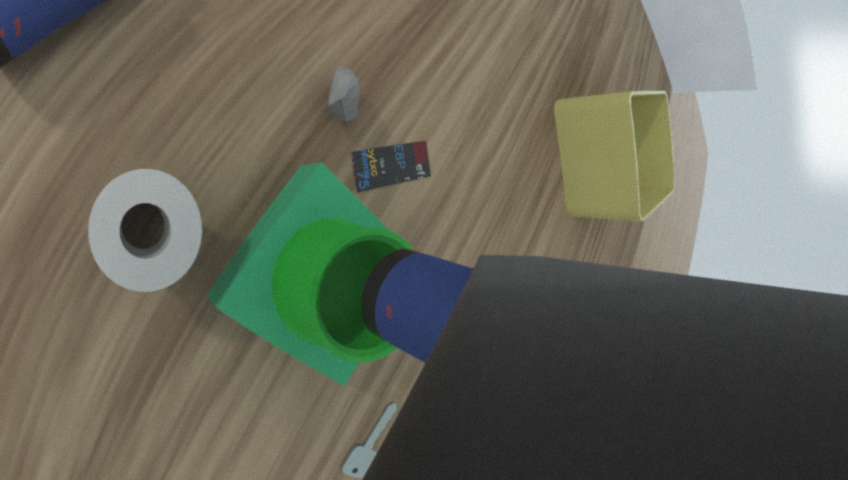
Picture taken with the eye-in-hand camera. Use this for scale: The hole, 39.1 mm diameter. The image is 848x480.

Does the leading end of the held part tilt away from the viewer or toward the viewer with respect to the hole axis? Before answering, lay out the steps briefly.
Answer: If it were straight, the held part would be seen about 39° from end-on
It's seen about 47° from end-on
Its rear end leans 47 - 39 = 8° away from the viewer, so its leading end points toward the viewer
=> toward
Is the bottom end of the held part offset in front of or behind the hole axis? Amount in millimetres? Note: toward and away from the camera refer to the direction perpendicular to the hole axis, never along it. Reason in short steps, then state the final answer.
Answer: Leading end at (393, 292), hole at (372, 297)
Gap along the axis ≈ 7.0 mm
Pushed straight in, it lands at (381, 288)
Its miss has a component of 6.3 px away from the viewer
Scale that way ≈ 2.32 px/mm
Offset = 6.3 / 2.32 = 2.7 mm
=> 2.7 mm behind
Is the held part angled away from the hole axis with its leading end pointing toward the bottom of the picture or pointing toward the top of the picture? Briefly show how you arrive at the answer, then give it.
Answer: Leading end at (393, 292)
20 mm back along its center line: (438, 311)
If it were straight, that would be at (434, 305)
The difference has a component of 4.8 px toward the bottom of the picture
At about 3.32 px/mm, that's 4.8 / 3.32 = 1.4 mm
Its rear end leans asin(1.4 / 20) = 4° that way, so its leading end points toward the top of the picture
=> up
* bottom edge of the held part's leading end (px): (379, 330)
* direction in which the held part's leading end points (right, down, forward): [-0.72, -0.20, 0.66]
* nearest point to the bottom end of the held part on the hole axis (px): (384, 301)
